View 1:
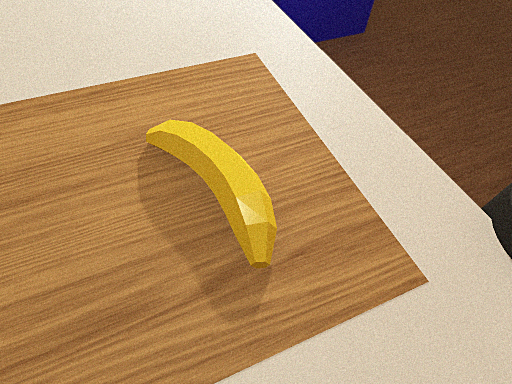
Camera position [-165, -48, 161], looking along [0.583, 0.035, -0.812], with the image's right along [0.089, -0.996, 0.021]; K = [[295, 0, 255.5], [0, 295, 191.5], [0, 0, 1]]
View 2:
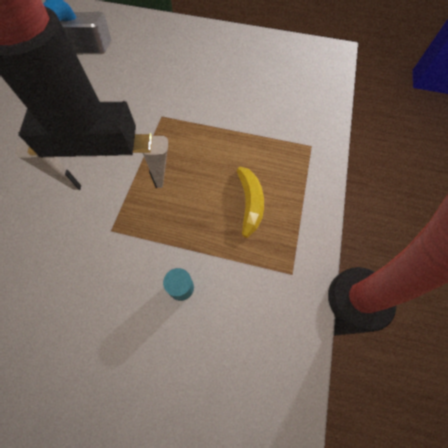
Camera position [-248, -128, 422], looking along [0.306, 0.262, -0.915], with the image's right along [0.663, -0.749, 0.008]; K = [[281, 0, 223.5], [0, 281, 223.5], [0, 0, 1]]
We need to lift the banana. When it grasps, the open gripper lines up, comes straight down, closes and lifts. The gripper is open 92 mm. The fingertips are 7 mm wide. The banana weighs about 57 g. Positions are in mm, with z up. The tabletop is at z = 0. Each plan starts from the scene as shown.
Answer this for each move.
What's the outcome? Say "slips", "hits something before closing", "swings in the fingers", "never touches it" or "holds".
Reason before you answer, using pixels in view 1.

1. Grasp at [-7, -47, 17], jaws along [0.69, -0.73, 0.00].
Open fingertips: [216, 159] and [317, 104]
Their height above the table: 17 mm
Way in: a finger hits the banana at [215, 153].
Answer: hits something before closing

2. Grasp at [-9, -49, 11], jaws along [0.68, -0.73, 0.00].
Open fingertips: [219, 167] and [317, 112]
Their height above the table: 11 mm
Way in: a finger hits the banana at [219, 154].
Answer: hits something before closing

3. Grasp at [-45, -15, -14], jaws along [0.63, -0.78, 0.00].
Open fingertips: [161, 224] and [273, 167]
Their height above the table: -14 mm
Way in: a finger hits the table at [273, 151].
Answer: hits something before closing

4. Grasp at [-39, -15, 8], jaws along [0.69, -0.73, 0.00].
Open fingertips: [157, 202] and [272, 138]
Their height above the table: 8 mm
Way in: clear.
The fingers overlap it by 18 mm from their tips.
Width at the pads: 30 mm
Once gripped, the pads press on it about 5° from head-on.
Weight: about 57 g
Center of mass: [216, 171], 6 mm horizontally from the middle of where it's gripped
The pads can hold that.
Answer: holds

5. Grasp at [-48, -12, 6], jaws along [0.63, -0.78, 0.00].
Open fingertips: [146, 212] and [270, 152]
Their height above the table: 6 mm
Way in: clear.
The fingers overlap it by 20 mm from their tips.
Width at the pads: 30 mm
Once gripped, the pads press on it about 5° from head-on.
Weight: about 57 g
Center of mass: [216, 171], 5 mm horizontally from the middle of where it's gripped
The pads can hold that.
Answer: holds

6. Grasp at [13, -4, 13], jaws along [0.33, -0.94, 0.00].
Open fingertips: [153, 120] and [273, 103]
Their height above the table: 13 mm
Way in: clear.
Between the pads: nothing. They close 4 mm to the side of it.
Answer: never touches it
